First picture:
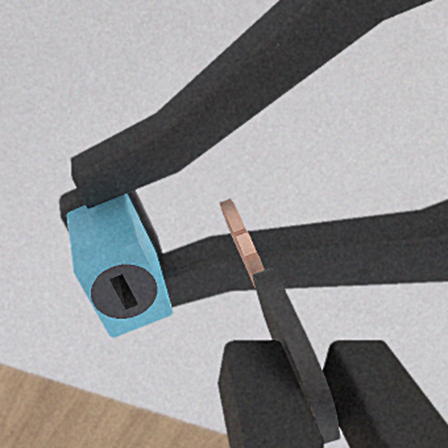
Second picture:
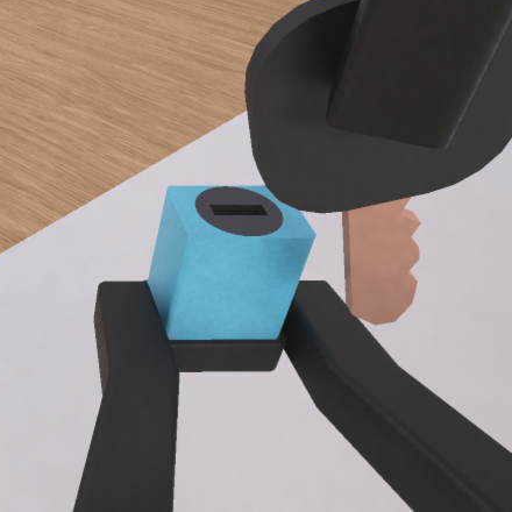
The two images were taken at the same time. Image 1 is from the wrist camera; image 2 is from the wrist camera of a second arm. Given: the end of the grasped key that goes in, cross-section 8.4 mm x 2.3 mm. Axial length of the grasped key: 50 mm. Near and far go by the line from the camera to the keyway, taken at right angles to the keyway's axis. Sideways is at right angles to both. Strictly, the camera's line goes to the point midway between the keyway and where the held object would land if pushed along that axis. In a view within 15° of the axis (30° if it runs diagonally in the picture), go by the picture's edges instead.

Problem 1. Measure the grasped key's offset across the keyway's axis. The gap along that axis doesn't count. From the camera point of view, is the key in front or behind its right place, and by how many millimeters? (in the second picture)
In front, 16.2 mm
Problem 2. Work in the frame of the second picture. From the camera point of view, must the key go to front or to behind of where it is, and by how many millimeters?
To behind, 16.2 mm
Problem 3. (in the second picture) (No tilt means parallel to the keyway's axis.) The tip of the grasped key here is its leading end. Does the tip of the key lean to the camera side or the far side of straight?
It leans to the far side, by 11°.
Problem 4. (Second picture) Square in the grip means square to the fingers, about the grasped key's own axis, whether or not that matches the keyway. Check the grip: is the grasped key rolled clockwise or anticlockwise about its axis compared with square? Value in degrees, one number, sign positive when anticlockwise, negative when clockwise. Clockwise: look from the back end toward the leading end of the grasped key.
22
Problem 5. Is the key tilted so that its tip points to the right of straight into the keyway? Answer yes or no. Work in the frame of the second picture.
yes
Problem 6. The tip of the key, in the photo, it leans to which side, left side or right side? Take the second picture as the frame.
right
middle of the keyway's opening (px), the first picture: (124, 292)
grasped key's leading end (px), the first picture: (225, 204)
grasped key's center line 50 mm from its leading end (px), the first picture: (327, 426)
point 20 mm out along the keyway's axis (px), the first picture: (136, 351)
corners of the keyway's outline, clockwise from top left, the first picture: (109, 279), (122, 273), (138, 304), (125, 309)
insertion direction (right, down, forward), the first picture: [0.00, -0.55, 0.84]
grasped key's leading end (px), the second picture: (381, 317)
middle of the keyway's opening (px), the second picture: (238, 210)
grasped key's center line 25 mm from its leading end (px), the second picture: (381, 178)
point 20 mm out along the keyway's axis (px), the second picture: (268, 106)
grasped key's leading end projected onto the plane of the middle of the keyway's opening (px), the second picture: (379, 321)
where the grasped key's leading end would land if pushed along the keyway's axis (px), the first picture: (224, 202)
